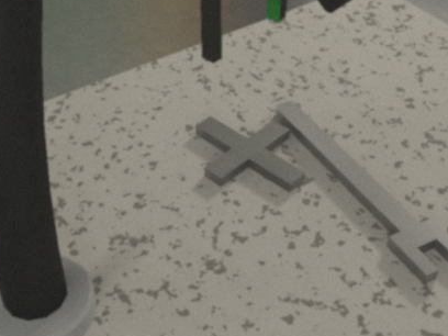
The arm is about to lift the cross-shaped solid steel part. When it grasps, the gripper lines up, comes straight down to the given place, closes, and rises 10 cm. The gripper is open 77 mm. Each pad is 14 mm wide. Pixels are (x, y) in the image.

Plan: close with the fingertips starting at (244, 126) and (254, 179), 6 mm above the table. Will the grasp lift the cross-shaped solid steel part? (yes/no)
yes
